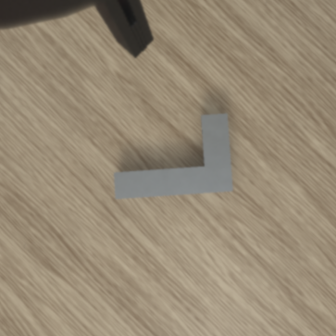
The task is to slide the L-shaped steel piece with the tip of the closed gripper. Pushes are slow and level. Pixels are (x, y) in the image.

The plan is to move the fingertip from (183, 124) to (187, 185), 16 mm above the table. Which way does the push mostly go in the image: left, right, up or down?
down

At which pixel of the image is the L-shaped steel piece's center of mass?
(186, 169)

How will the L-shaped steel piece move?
It slides along with almost no turn.
